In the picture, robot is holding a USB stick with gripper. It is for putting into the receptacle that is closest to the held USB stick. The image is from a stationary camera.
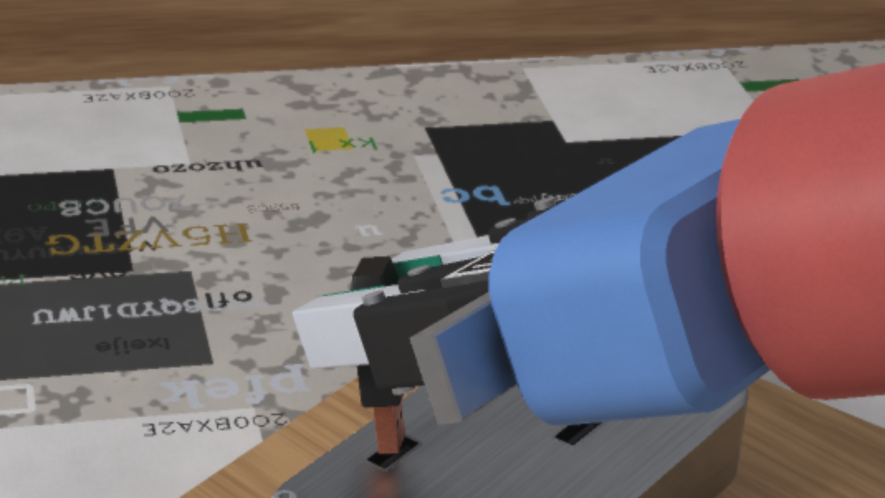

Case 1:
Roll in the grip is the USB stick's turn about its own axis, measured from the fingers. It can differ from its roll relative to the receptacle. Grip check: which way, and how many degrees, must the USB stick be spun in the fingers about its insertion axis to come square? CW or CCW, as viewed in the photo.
CW 30°
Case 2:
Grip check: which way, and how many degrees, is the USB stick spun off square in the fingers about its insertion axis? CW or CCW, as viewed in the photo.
CCW 30°
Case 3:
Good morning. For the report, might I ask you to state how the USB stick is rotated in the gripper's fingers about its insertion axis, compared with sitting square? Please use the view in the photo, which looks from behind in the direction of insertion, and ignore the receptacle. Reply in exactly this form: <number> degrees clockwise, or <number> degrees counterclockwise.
30 degrees counterclockwise
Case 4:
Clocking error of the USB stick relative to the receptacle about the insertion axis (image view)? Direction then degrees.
CCW 30 deg
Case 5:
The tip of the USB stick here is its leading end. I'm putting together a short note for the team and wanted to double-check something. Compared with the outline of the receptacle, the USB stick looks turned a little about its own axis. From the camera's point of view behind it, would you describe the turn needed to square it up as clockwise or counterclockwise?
Clockwise
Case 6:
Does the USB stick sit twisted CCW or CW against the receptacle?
It sits twisted 30° CCW.
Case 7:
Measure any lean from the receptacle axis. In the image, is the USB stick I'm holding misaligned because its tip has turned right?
Yes
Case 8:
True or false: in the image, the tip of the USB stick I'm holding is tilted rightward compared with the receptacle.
True
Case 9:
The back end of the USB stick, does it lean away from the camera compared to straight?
Yes
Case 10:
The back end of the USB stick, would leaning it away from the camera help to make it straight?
No
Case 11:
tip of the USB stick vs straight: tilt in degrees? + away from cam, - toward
-14°
